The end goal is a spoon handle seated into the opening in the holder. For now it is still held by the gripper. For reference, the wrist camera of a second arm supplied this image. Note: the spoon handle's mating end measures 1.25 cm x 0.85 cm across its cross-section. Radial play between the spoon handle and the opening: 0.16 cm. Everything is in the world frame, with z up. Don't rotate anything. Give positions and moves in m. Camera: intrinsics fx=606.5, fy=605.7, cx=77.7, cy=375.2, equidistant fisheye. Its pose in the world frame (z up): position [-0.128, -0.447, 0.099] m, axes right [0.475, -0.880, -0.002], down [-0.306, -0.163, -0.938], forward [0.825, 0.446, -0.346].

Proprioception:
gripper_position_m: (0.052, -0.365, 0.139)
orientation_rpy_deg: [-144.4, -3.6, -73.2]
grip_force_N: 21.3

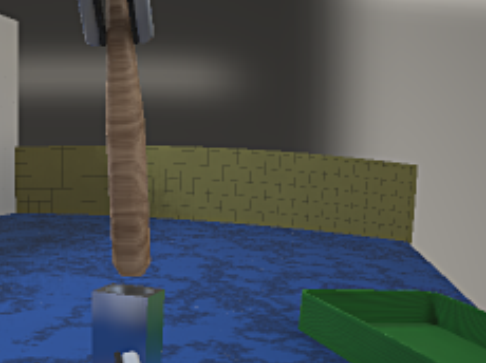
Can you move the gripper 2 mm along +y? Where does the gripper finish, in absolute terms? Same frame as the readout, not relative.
(0.052, -0.363, 0.139)
